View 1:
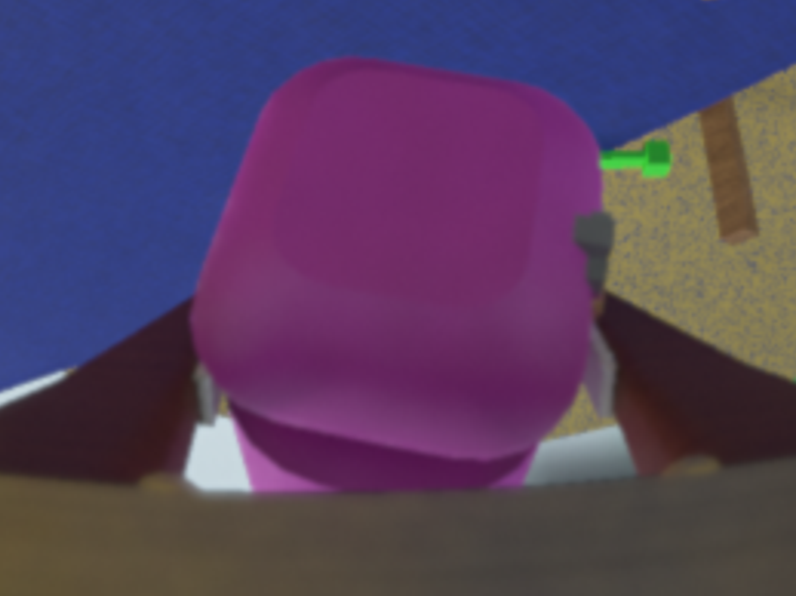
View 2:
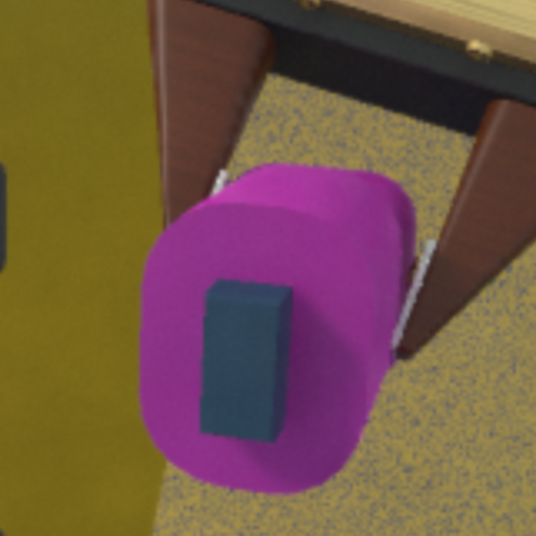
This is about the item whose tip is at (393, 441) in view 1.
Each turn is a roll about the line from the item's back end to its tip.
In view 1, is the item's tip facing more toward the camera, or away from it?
Away
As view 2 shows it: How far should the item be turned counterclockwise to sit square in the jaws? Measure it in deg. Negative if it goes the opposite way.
-13
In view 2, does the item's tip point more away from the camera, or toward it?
Toward
